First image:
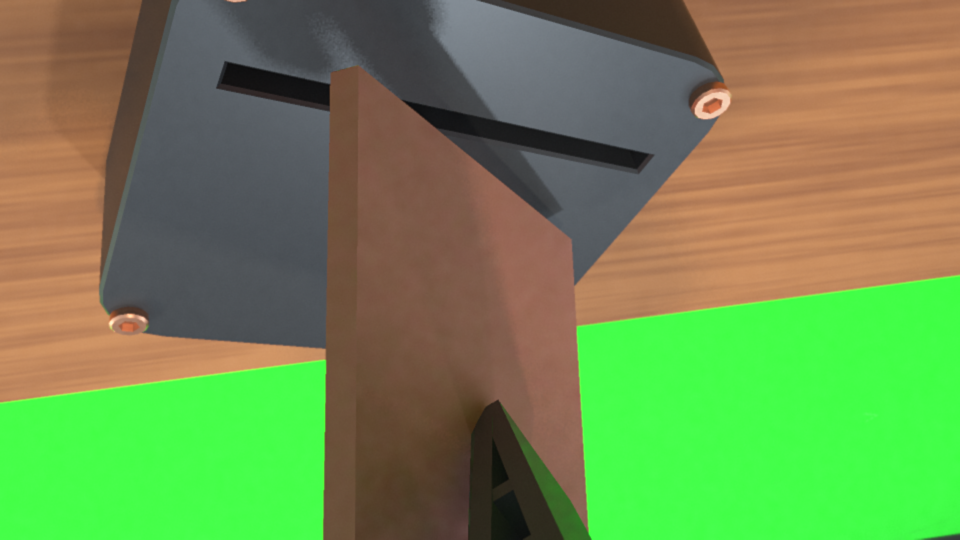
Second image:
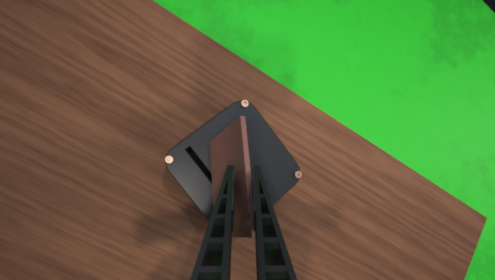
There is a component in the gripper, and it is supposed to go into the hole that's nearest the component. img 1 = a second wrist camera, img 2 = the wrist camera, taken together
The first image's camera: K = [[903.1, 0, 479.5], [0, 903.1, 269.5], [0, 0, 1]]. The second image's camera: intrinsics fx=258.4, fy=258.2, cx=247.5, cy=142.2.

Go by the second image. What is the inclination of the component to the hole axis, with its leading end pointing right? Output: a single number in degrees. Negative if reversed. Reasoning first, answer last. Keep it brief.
Leading end at (214, 186)
30 mm back along its center line: (232, 179)
If it were straight, that would be at (218, 191)
The difference has a component of 14.6 px right
At about 1.7 px/mm, that's 14.6 / 1.7 = 8.6 mm
Its rear end leans asin(8.6 / 30) = 17° that way, so its leading end points left
Answer: -17
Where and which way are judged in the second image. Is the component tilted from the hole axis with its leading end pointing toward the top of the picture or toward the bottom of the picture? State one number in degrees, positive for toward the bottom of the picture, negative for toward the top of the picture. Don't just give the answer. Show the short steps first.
Leading end at (214, 186)
30 mm back along its center line: (232, 179)
If it were straight, that would be at (218, 191)
The difference has a component of 12.2 px toward the top of the picture
At about 1.72 px/mm, that's 12.2 / 1.72 = 7.1 mm
Its rear end leans asin(7.1 / 30) = 14° that way, so its leading end points toward the bottom of the picture
Answer: 14
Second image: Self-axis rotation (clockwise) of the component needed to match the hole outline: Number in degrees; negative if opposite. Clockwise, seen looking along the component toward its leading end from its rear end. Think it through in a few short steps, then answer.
Across its leading end, its midline runs from (211, 142) to (217, 236)
Matched to the hole, that would run from (185, 149) to (243, 223)
So it's rolled about 37° clockwise
Answer: -37
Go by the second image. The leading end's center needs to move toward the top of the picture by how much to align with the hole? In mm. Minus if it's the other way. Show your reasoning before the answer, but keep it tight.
Leading end at (214, 186), hole at (215, 183)
Gap along the axis ≈ 11.2 mm
Pushed straight in, it lands at (213, 185)
Its miss has a component of 1.9 px toward the bottom of the picture
Scale that way ≈ 1.37 px/mm
Offset = 1.9 / 1.37 = 1.4 mm
Answer: 1.4
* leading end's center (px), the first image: (479, 174)
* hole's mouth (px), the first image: (459, 125)
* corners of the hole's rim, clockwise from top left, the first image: (227, 64), (650, 156), (637, 171), (220, 86)
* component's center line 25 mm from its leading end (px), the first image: (485, 361)
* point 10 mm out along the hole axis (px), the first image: (472, 177)
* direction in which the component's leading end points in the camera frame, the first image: [-0.03, -0.96, 0.27]
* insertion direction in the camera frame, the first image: [-0.19, -0.80, 0.57]
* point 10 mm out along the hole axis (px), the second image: (216, 184)
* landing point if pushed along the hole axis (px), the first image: (463, 114)
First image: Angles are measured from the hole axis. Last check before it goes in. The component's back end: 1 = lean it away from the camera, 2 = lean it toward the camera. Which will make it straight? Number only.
2
